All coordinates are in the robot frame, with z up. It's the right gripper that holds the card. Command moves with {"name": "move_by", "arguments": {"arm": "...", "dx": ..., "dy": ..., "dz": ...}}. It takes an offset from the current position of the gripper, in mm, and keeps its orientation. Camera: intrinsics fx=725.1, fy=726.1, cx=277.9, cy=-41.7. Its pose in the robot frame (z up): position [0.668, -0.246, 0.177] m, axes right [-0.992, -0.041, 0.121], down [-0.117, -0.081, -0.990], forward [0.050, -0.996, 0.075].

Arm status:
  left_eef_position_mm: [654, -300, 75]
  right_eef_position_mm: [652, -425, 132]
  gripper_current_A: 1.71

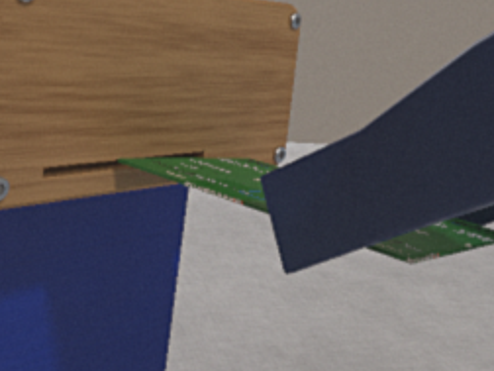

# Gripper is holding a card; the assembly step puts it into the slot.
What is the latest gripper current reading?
1.71 A
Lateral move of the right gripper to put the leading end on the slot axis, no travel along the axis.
{"name": "move_by", "arguments": {"arm": "right", "dx": 11, "dy": 16, "dz": 0}}
